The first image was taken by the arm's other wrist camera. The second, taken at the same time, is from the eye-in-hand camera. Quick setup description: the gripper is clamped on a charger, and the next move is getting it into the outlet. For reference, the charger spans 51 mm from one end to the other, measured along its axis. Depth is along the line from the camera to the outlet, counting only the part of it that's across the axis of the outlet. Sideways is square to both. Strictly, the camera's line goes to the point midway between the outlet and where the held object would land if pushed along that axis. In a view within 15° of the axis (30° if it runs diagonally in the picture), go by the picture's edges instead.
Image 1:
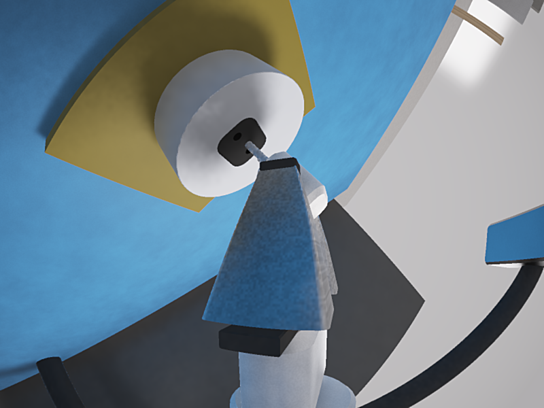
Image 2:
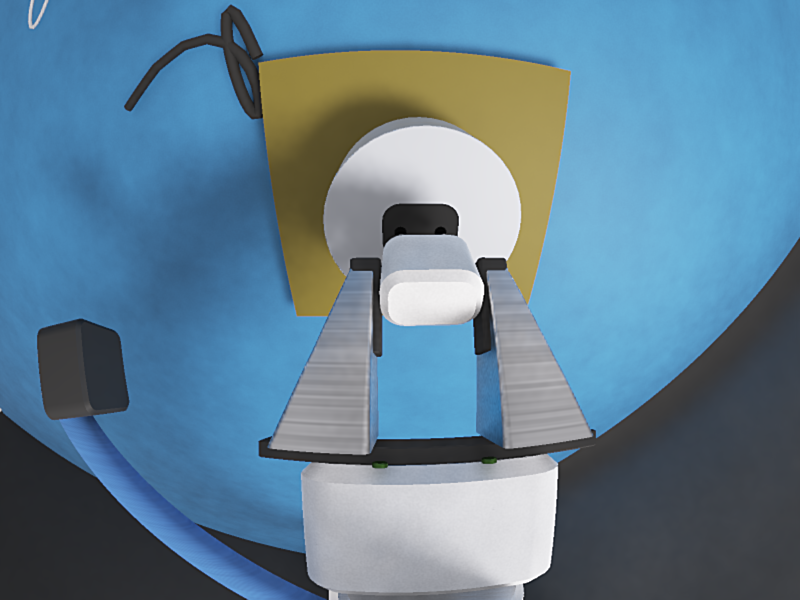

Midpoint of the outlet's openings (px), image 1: (243, 143)
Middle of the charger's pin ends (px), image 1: (253, 151)
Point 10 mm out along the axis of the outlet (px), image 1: (253, 153)
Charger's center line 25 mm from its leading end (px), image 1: (281, 177)
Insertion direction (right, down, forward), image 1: [-0.62, -0.71, 0.35]
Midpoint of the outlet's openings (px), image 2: (420, 232)
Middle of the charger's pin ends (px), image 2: (422, 237)
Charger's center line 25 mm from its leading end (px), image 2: (426, 264)
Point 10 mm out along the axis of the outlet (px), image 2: (422, 241)
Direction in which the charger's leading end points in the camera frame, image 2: [-0.01, -0.57, 0.82]
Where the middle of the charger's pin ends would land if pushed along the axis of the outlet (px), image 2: (420, 229)
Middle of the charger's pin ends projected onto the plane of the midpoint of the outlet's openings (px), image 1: (245, 142)
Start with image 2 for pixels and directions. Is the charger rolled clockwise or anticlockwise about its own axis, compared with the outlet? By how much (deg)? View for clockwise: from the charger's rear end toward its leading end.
1° anticlockwise
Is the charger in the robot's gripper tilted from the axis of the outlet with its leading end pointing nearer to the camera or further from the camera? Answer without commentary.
Further
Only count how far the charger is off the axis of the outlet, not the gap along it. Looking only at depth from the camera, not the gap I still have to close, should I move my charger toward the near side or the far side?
Toward the far side.
